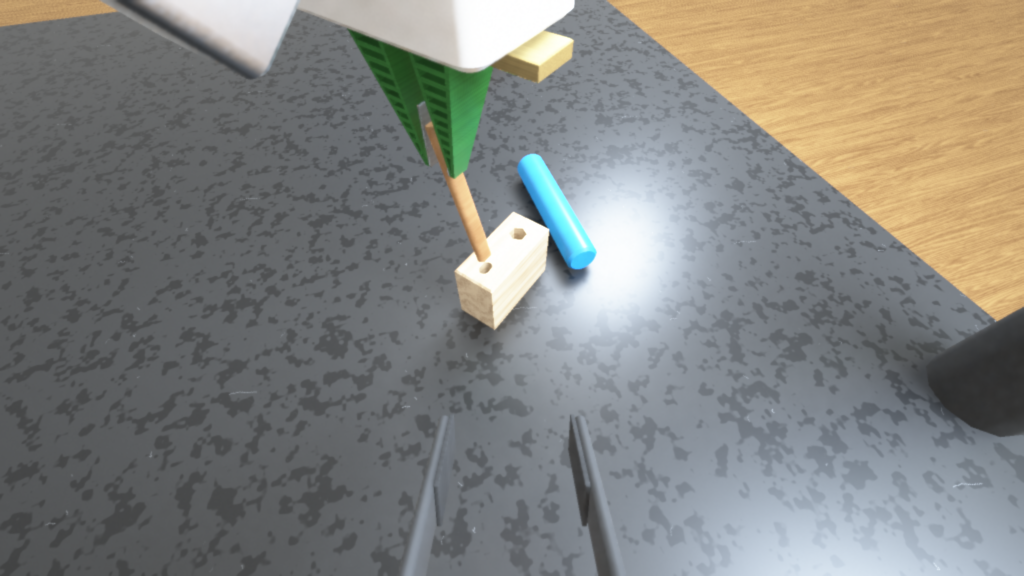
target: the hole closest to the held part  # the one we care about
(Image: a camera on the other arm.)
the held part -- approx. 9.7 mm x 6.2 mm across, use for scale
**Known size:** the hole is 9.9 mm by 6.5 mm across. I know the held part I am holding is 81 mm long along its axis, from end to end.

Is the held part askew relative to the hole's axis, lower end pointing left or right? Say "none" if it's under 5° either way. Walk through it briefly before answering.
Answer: Lower end at [484, 257]
50 mm back along its center line: [456, 182]
If it were straight, that would be at [478, 189]
The difference has a component of 21.2 px left
At about 2.1 px/mm, that's 21.2 / 2.1 = 10.1 mm
Its upper end leans asin(10.1 / 50) = 12° that way, so its lower end points right
Answer: right
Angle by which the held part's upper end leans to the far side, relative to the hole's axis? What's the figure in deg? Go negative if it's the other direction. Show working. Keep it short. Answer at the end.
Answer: Lower end at [484, 257]
50 mm back along its center line: [456, 182]
If it were straight, that would be at [478, 189]
The difference has a component of 11.1 px to the far side
At about 1.39 px/mm, that's 11.1 / 1.39 = 8.0 mm
Its upper end leans asin(8.0 / 50) = 9° that way, so its lower end points to the near side
Answer: 9
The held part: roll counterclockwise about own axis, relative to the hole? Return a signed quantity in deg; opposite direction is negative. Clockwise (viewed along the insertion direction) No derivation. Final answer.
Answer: -1
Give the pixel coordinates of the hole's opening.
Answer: [485, 267]
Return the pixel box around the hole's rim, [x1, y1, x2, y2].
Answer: [478, 261, 492, 274]
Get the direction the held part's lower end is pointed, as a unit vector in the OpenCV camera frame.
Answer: [0.22, 0.67, 0.70]
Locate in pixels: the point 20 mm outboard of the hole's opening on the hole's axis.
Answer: [483, 245]
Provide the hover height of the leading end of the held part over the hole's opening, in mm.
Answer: 9.7
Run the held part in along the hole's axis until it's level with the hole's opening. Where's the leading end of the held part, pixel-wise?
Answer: [485, 268]
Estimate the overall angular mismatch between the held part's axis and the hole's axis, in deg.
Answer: 15
